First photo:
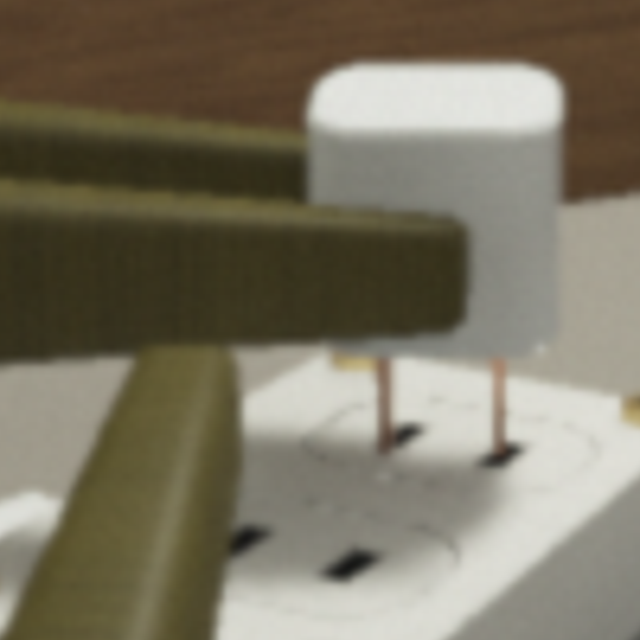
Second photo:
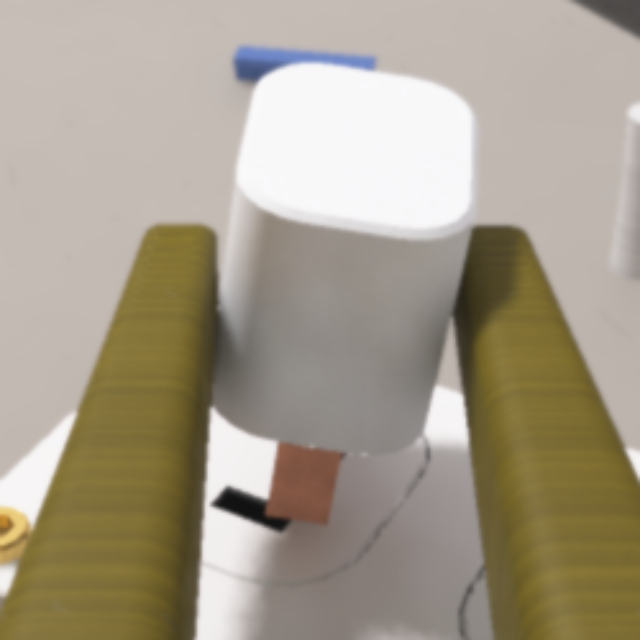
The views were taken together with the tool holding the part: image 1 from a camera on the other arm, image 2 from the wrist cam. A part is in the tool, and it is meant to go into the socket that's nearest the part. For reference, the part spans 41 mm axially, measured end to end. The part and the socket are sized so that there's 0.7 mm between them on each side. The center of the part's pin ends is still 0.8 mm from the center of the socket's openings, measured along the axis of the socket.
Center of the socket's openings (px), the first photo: x=452, y=444
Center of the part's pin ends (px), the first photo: x=443, y=443
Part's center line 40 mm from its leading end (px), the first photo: x=435, y=108
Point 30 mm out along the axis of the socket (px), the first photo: x=462, y=188
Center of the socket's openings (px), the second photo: x=284, y=472
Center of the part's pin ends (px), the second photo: x=302, y=473
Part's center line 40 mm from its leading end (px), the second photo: x=360, y=152
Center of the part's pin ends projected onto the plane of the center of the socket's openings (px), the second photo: x=302, y=480
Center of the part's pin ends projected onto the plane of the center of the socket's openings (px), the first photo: x=443, y=450

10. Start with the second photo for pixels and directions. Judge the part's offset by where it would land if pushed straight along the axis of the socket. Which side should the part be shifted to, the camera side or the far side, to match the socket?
The far side, 1 mm.

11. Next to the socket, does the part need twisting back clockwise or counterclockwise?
clockwise

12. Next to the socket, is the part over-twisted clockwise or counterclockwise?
counterclockwise

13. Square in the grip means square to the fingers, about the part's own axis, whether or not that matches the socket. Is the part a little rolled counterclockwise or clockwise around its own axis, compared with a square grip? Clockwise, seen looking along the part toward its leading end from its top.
Clockwise

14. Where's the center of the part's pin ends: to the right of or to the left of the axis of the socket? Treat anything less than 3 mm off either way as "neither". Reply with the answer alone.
neither

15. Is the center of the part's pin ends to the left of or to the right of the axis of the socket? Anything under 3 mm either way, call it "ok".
ok

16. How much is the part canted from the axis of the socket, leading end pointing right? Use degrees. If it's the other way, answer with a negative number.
-7

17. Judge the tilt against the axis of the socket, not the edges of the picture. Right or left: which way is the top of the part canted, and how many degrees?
Right, 7 degrees

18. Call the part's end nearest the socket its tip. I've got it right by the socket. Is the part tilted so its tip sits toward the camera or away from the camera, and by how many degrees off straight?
Tip away from the camera, 3°

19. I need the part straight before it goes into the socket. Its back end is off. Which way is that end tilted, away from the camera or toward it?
Toward the camera.

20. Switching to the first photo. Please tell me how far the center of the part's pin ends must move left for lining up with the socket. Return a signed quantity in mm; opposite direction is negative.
-1

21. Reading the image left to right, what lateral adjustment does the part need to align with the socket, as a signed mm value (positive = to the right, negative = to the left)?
+1 mm
